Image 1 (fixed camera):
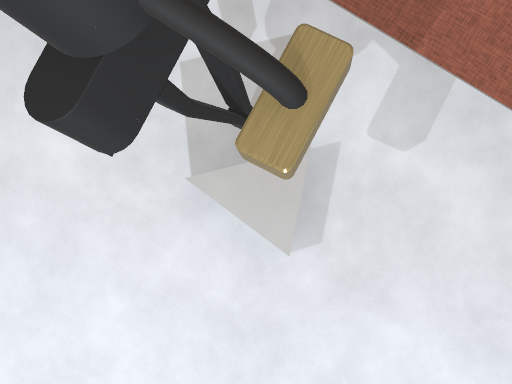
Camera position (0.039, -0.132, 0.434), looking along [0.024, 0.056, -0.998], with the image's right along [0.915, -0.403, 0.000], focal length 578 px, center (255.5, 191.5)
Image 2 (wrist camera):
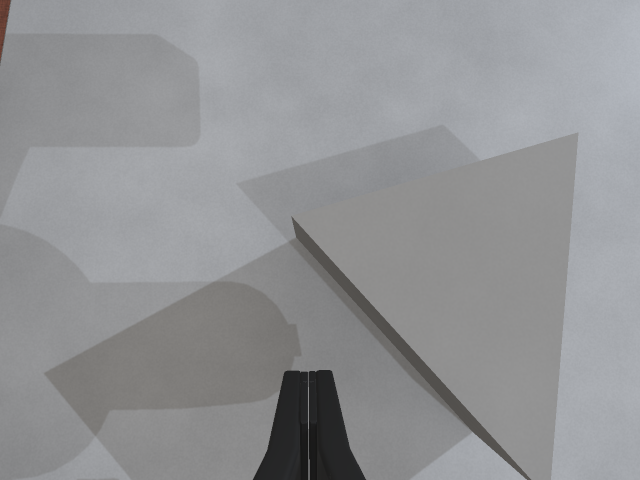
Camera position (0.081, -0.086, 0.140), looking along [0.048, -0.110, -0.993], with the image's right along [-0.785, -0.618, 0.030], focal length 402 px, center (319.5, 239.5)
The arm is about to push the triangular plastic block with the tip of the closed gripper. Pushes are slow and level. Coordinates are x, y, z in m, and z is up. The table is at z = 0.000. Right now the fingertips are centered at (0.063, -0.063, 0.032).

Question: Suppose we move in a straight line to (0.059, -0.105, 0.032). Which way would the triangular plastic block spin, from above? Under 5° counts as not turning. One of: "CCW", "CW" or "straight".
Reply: CW
